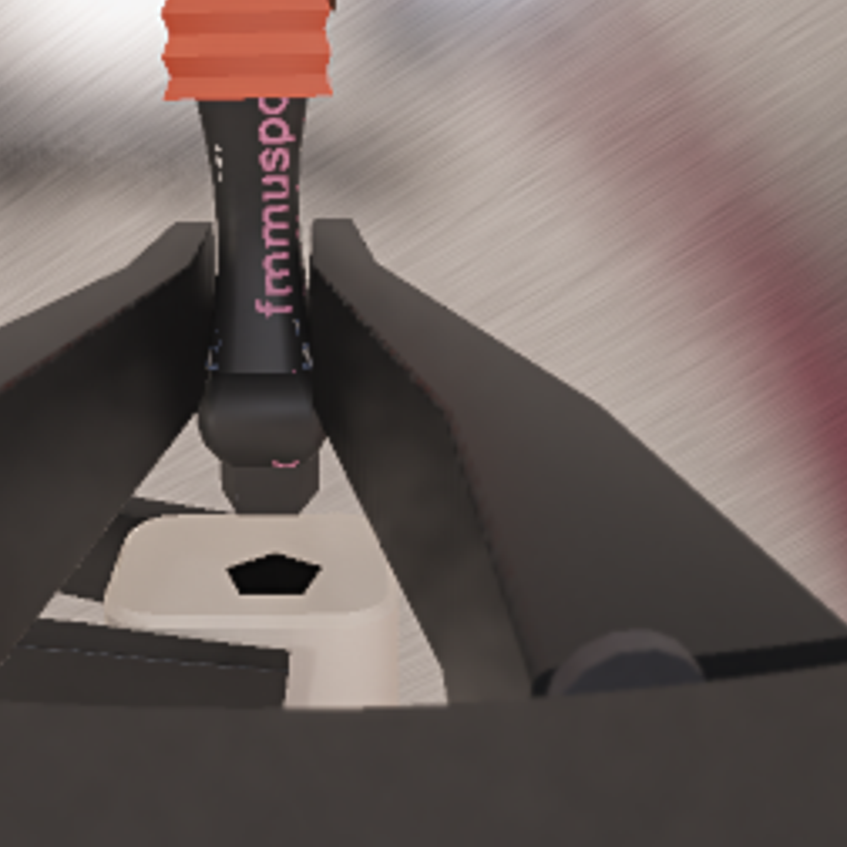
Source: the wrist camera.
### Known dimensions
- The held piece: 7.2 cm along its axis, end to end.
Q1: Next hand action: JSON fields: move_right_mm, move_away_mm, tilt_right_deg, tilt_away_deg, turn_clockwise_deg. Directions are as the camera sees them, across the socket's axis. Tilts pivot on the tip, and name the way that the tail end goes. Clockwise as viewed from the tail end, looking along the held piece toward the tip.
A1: {"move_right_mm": 0.0, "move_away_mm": 0.0, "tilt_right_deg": 0, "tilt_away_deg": 0, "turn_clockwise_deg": 0}
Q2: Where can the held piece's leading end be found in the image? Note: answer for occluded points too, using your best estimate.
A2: [270, 499]
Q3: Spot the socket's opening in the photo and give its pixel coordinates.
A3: [273, 575]
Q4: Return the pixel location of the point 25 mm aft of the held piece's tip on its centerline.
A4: [262, 308]
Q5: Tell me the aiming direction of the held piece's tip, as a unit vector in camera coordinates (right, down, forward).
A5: [0.02, 0.99, 0.14]
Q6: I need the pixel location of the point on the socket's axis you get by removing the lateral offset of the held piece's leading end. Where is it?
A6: [270, 499]
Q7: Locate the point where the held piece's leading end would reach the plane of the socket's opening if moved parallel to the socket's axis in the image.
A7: [273, 575]
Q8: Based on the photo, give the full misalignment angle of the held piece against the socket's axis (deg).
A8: 0
